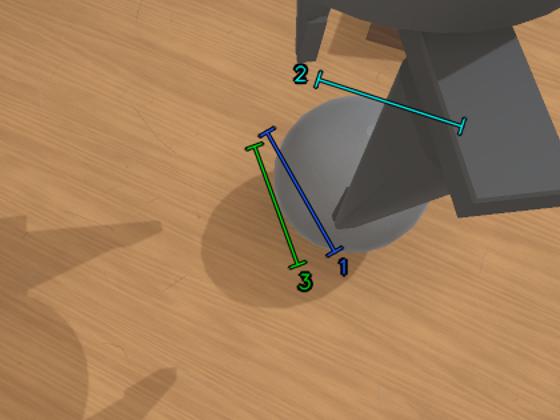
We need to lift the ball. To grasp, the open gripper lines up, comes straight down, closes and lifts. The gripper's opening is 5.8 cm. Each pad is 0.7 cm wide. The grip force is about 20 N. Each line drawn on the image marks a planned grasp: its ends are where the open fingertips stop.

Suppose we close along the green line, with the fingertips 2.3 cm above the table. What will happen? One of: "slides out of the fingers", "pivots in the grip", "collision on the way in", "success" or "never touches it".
slides out of the fingers
